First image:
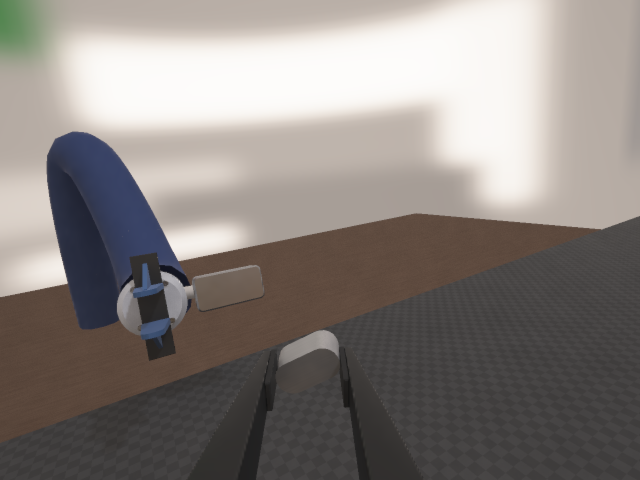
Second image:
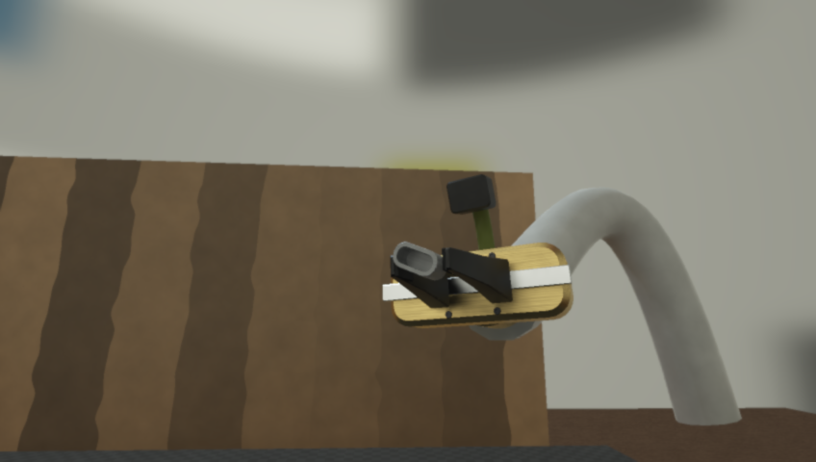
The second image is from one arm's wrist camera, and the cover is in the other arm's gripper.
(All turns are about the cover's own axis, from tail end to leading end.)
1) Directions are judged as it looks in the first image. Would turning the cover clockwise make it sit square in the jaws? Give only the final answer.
yes
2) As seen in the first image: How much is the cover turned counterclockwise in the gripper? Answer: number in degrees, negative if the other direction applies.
26
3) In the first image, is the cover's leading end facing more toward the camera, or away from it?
away
